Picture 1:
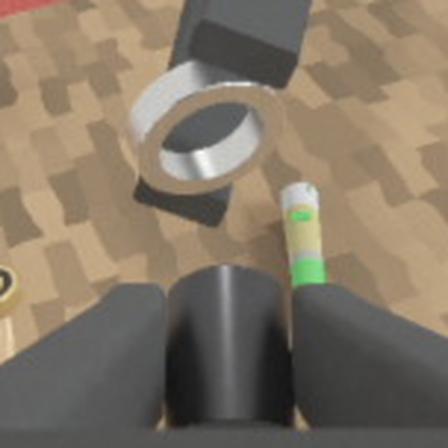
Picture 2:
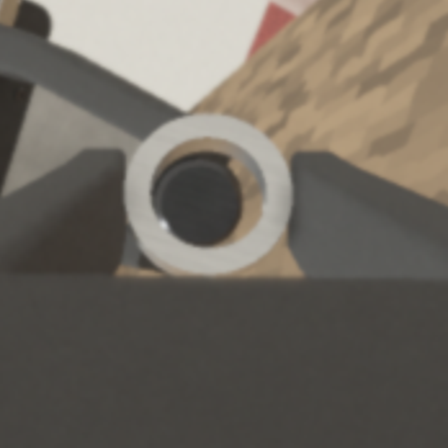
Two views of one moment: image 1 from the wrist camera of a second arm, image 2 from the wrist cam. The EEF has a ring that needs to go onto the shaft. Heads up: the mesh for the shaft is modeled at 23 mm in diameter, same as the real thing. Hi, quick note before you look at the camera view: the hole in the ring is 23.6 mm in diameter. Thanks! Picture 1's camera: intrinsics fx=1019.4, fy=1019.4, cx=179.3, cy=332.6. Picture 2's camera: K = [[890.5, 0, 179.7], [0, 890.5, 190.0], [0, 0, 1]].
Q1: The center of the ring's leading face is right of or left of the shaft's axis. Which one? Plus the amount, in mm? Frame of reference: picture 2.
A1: 0 mm
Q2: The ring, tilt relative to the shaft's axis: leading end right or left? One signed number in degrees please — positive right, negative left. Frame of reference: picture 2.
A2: 0
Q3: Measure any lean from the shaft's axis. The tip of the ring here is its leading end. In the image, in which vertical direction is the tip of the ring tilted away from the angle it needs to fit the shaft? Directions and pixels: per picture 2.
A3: Down
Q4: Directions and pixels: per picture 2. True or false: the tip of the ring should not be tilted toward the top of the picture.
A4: False
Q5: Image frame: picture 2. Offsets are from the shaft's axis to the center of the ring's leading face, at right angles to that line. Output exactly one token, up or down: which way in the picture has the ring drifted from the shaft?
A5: up
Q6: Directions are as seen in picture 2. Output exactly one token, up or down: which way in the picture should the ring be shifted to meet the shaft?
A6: down
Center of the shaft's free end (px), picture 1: [225, 297]
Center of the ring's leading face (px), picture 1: [212, 142]
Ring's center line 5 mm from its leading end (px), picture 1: [204, 125]
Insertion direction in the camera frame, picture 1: [0.00, 0.81, -0.59]
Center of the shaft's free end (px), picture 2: [199, 204]
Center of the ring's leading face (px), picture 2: [206, 203]
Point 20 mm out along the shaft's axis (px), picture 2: [202, 207]
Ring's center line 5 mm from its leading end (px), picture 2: [207, 196]
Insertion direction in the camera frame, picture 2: [-0.01, -0.02, 1.00]
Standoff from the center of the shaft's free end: 42 mm
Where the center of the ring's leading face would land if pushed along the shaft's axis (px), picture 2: [199, 197]
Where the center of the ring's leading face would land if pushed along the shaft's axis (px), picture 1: [216, 296]
